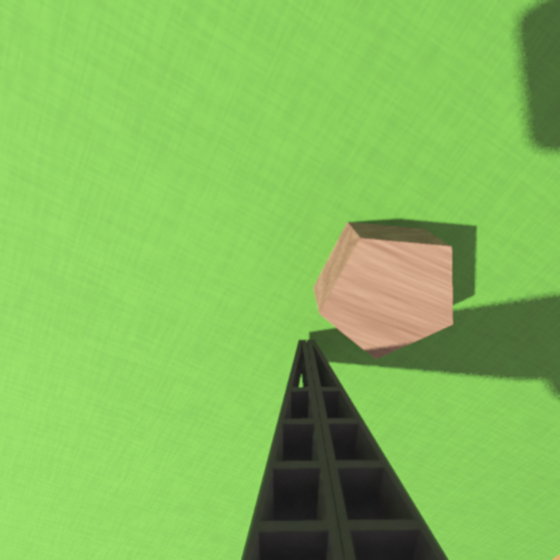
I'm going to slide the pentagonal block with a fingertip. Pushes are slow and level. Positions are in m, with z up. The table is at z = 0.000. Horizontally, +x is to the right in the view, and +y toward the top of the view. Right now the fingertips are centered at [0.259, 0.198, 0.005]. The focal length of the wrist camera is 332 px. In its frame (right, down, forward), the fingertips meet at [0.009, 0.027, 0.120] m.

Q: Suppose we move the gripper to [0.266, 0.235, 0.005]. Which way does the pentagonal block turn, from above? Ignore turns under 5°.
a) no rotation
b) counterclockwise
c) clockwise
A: c
